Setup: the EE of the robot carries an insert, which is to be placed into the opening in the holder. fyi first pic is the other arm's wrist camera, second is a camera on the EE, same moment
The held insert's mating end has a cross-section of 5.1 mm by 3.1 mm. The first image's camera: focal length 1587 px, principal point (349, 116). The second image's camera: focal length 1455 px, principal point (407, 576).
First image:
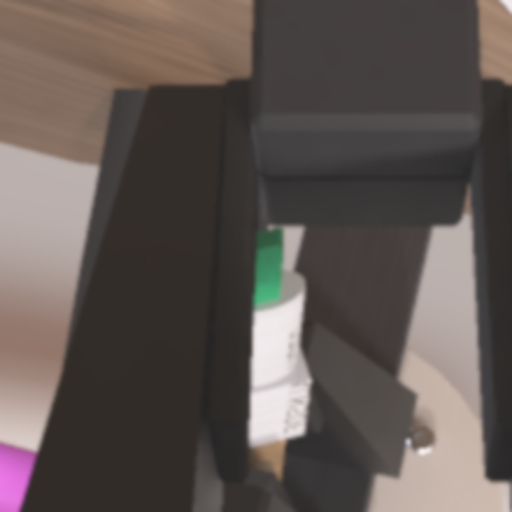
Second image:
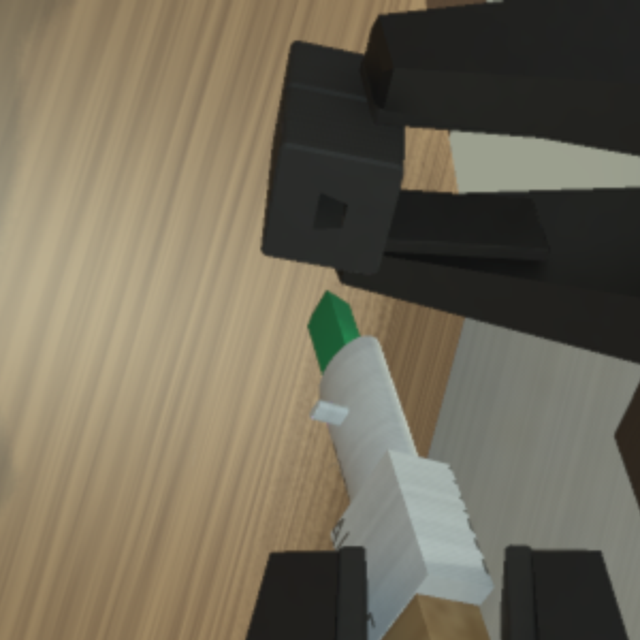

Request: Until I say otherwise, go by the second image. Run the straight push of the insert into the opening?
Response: No. Tilt the insert's back end 14 deg to the left and 3 deg further from the camera, pivoting on its tip. Twist it 17 deg anticlockwise, as seen from its back end. Move the insert 10.4 mm further from the camera. Then push it straight in.

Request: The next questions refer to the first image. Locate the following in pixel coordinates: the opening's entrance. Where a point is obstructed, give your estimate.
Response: (363, 147)

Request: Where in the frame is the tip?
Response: (265, 238)

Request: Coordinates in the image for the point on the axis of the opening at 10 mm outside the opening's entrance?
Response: (362, 185)

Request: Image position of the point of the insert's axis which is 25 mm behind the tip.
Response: (258, 347)

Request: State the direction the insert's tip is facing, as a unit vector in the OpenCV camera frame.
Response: [0.08, -0.59, -0.80]

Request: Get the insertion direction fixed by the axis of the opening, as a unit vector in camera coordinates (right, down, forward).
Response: [0.00, -0.39, -0.92]

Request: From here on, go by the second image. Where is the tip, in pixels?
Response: (327, 304)

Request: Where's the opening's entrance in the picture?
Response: (330, 213)

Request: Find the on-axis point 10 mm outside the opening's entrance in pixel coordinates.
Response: (327, 264)

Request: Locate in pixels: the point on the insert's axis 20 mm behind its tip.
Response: (367, 428)

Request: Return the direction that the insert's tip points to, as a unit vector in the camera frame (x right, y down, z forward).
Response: [-0.23, -0.74, 0.63]

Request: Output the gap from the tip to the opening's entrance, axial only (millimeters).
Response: 29.3 mm

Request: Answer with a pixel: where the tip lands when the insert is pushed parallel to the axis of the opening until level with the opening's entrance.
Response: (337, 144)

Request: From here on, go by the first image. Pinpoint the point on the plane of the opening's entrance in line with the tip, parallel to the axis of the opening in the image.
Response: (250, 136)

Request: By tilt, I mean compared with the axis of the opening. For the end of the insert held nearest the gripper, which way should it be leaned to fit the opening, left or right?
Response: right

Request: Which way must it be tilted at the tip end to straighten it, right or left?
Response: left
